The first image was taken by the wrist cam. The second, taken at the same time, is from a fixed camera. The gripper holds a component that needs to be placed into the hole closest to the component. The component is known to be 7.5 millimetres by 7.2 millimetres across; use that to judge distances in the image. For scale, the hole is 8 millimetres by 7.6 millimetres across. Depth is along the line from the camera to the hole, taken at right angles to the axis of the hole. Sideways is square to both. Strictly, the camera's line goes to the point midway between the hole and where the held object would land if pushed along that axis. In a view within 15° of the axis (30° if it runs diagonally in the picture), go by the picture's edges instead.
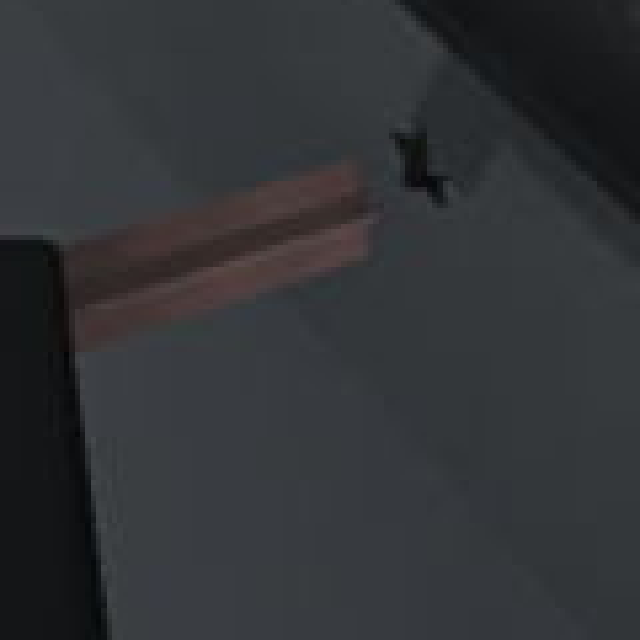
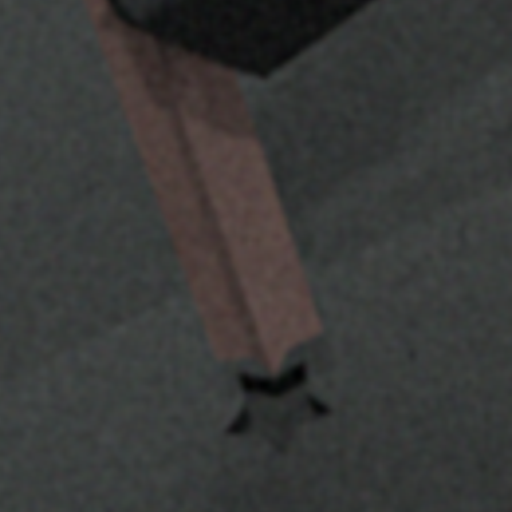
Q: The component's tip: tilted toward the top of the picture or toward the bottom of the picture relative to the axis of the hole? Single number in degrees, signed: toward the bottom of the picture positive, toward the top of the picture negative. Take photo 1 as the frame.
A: 6.2
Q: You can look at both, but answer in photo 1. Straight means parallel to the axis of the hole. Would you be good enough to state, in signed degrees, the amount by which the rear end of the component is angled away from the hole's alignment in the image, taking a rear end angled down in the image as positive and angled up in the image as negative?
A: -6.2°
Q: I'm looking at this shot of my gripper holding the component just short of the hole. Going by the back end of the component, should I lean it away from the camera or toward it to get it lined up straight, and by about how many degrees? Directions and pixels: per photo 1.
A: Away from the camera, 8.6°
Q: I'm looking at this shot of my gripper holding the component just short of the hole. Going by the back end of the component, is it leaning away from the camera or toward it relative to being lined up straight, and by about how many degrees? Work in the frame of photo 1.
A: Toward the camera, 8.6°
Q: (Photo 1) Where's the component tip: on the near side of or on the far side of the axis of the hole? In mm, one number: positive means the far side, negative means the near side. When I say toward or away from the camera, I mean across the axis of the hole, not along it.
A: -1
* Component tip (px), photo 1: [351, 205]
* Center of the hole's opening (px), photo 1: [423, 163]
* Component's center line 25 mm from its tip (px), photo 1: [84, 290]
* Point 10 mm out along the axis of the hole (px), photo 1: [323, 211]
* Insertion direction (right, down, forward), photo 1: [0.85, -0.31, 0.42]
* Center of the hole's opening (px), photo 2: [276, 406]
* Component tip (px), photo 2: [269, 335]
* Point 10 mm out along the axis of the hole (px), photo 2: [255, 331]
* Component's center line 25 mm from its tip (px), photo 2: [180, 83]
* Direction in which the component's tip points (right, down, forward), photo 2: [0.15, 0.79, 0.59]
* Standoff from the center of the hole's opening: 8 mm
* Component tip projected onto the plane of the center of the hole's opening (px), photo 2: [285, 395]
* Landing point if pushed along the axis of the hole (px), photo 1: [431, 167]
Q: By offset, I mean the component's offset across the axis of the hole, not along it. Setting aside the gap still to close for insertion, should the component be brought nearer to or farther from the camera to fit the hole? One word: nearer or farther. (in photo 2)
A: nearer
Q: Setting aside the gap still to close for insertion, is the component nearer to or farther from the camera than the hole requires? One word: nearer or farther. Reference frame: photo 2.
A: farther
